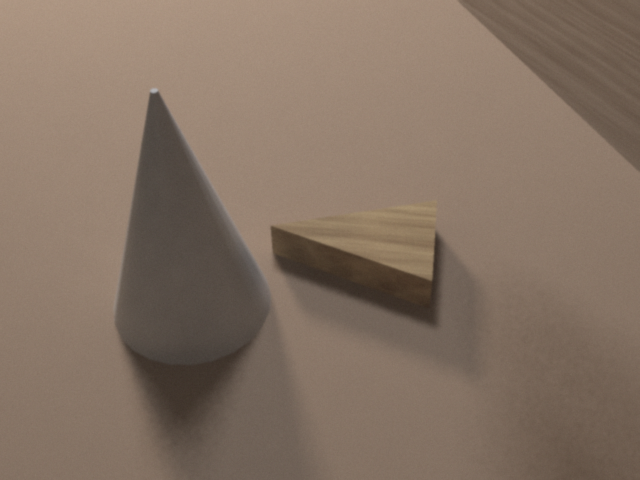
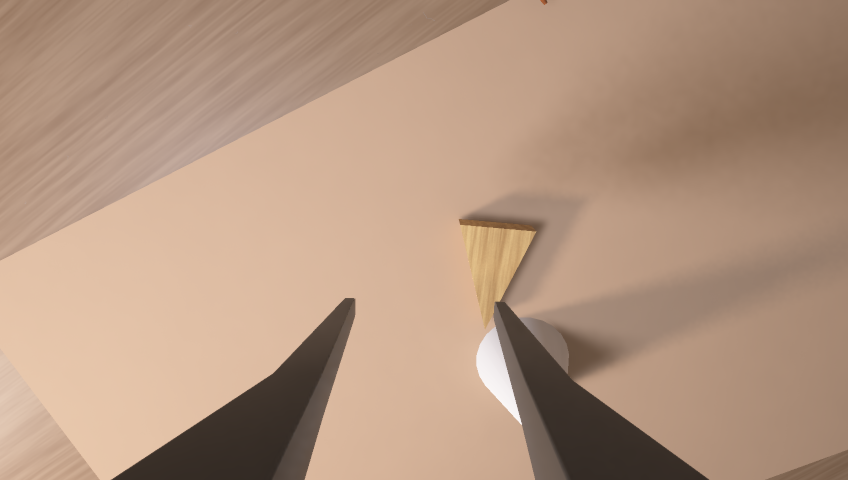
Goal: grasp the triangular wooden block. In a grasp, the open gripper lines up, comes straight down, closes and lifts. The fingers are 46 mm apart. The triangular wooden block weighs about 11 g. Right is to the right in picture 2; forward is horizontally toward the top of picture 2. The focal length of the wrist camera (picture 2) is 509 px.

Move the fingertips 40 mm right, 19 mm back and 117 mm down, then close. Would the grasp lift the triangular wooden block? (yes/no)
yes

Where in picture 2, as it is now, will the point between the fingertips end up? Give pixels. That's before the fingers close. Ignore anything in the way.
[497, 259]

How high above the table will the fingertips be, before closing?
6 mm

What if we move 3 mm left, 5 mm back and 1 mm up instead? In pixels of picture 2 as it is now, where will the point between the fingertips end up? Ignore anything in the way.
[415, 321]

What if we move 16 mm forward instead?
[424, 261]
